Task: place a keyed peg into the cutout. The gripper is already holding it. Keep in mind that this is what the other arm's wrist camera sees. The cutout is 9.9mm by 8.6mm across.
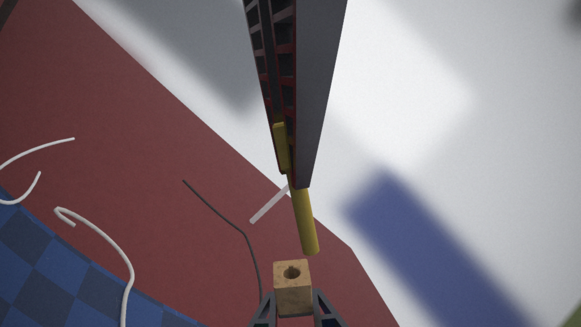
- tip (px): (311, 251)
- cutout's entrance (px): (291, 272)
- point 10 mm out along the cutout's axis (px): (289, 257)
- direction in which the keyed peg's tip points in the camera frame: [0.20, 0.96, 0.21]
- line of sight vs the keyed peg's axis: 60 degrees
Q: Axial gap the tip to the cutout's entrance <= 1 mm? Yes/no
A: no
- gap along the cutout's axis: 0.80 cm
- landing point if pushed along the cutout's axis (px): (311, 264)
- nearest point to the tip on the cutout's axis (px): (290, 260)
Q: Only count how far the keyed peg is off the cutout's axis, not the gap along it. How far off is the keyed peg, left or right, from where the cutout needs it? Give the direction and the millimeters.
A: 10.6 mm right
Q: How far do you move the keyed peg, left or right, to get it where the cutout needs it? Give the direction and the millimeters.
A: 10.6 mm left
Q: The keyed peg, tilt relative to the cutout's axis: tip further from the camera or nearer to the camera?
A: nearer
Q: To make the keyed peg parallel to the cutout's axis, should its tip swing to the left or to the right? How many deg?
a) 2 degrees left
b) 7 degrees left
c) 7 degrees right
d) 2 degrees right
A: b
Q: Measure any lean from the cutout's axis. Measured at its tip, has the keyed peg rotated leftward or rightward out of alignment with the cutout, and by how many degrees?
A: Rightward, 7°
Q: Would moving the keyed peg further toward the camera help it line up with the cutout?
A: Yes
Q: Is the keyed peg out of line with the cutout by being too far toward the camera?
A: No
